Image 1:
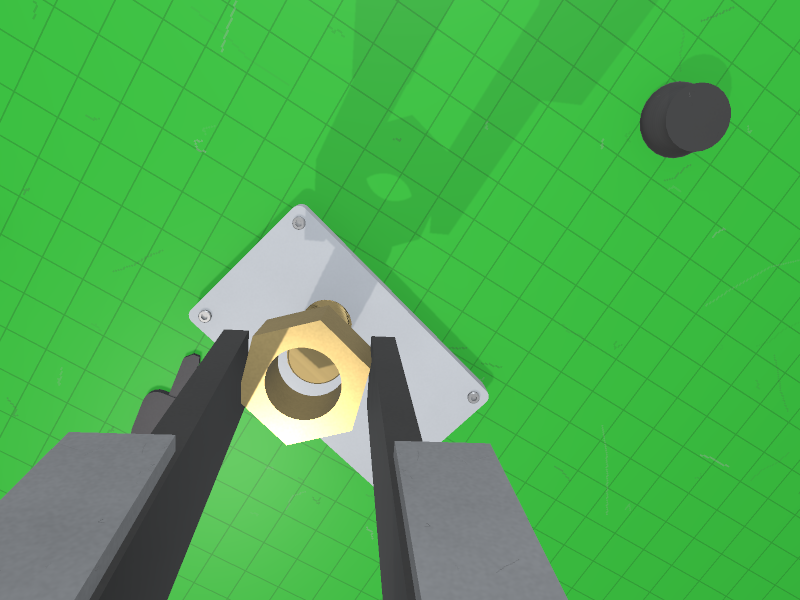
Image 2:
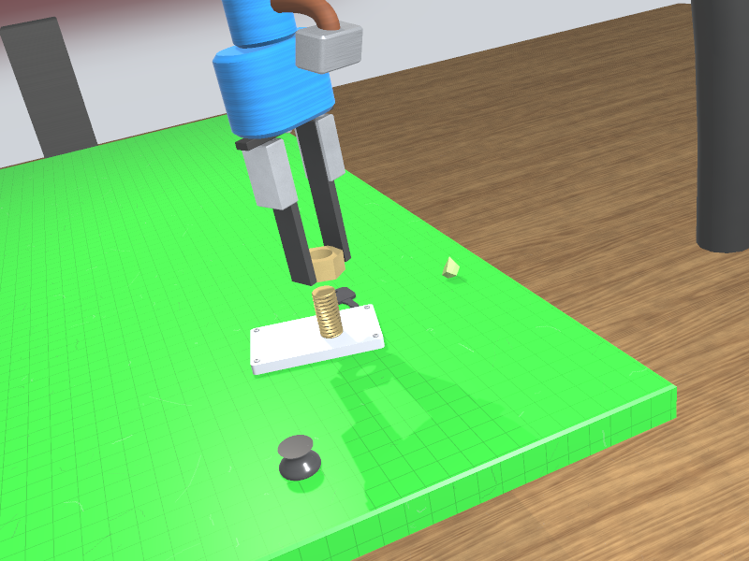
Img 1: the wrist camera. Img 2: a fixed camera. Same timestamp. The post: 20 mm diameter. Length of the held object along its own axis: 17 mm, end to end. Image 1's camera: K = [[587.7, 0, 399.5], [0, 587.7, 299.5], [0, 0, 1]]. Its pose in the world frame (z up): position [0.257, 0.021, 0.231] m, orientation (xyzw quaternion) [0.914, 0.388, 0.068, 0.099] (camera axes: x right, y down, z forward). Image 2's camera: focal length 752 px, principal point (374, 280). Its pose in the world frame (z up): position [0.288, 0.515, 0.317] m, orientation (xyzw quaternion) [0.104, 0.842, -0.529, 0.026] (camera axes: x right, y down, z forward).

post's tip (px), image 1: (317, 356)
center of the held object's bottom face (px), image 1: (312, 363)
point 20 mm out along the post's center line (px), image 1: (310, 379)
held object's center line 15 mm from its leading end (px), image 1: (304, 381)
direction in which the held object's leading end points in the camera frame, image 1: [0.01, -0.23, 0.97]
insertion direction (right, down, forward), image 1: [-0.05, -0.23, 0.97]
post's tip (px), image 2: (323, 290)
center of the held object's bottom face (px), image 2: (322, 273)
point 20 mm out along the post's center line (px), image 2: (318, 268)
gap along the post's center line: 16.4 mm
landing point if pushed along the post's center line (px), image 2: (326, 291)
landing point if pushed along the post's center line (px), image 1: (317, 346)
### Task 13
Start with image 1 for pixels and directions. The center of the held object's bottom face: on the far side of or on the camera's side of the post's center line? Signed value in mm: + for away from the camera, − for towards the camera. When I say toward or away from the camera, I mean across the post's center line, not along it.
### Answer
-3.6
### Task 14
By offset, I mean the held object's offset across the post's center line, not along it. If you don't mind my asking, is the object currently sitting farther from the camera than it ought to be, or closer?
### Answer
closer
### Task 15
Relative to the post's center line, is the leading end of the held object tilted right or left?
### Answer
right
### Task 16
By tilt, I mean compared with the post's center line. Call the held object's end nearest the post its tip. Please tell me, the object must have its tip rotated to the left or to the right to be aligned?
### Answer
To the left.
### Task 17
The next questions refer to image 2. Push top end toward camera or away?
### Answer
toward
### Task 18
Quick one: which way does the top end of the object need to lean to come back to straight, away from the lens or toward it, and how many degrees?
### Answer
Toward the lens, 2°
